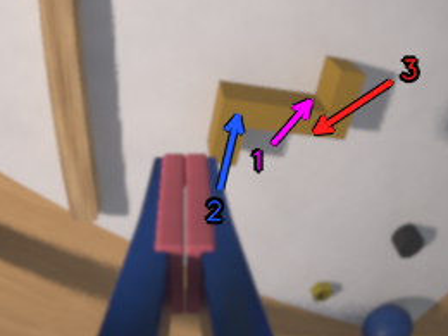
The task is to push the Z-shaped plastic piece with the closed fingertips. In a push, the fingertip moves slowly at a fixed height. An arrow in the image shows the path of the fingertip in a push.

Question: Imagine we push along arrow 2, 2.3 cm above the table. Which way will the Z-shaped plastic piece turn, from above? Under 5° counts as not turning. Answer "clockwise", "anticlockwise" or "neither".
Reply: clockwise
